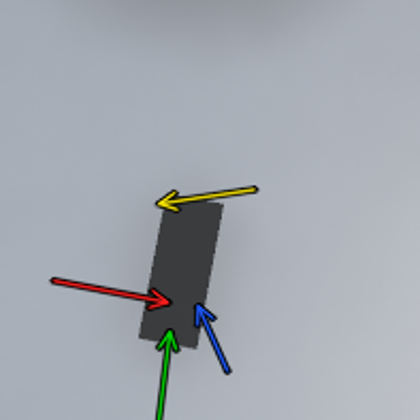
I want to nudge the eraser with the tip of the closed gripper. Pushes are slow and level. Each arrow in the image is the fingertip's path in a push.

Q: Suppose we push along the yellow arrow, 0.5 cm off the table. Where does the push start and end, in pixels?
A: From [254, 189] to [159, 203]

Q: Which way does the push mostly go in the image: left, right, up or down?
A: left

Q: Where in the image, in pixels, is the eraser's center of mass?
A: [181, 272]

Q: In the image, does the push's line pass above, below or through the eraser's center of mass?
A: Above it

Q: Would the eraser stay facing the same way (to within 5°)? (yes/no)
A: no
